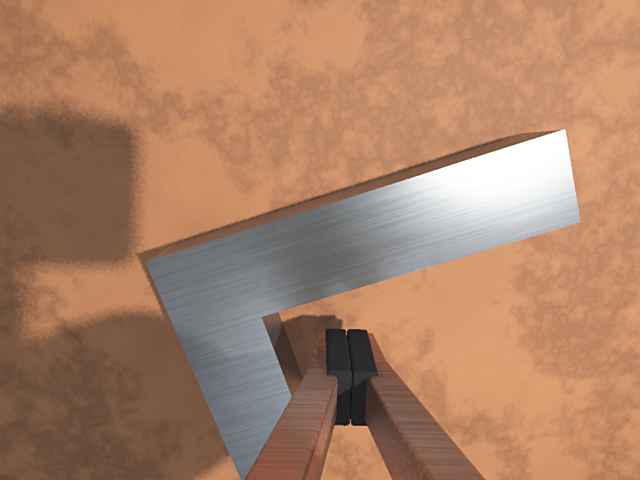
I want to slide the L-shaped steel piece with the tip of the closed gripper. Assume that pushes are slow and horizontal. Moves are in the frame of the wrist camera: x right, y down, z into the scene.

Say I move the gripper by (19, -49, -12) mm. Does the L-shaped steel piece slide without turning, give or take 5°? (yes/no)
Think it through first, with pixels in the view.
The push goes from (345, 351) to (407, 209).
In the view, it goes mostly up.
The center of mass is at (322, 287). Projected to the push's height, it's at (322, 295).
The push's line passes right of the center of mass.
Pushing up, right of the center of mass, turns it counterclockwise.
Answer: no

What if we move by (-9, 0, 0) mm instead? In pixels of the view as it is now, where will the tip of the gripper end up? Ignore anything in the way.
(320, 352)

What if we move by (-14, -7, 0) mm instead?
(305, 332)
